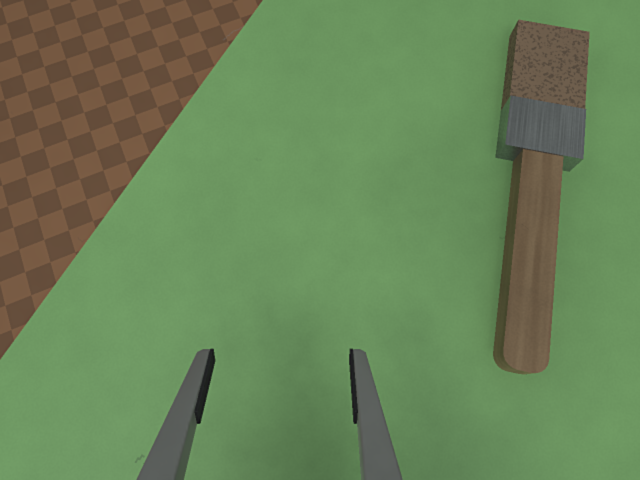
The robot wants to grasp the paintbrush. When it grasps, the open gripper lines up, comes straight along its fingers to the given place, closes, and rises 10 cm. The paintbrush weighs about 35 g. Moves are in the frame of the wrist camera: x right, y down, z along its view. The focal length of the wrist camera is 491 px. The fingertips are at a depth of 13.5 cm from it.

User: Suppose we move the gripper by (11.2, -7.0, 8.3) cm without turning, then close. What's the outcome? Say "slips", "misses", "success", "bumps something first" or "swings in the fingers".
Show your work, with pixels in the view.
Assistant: Open fingertips: (506, 153) and (589, 153)
Their height above the table: 1.3 cm
Way in: clear.
The fingers overlap it by 0.1 cm from their tips.
They meet a corner or a slope.
That's too steep for friction to hold.
Answer: slips

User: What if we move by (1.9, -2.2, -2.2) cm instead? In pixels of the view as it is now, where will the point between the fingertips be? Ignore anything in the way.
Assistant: (355, 282)
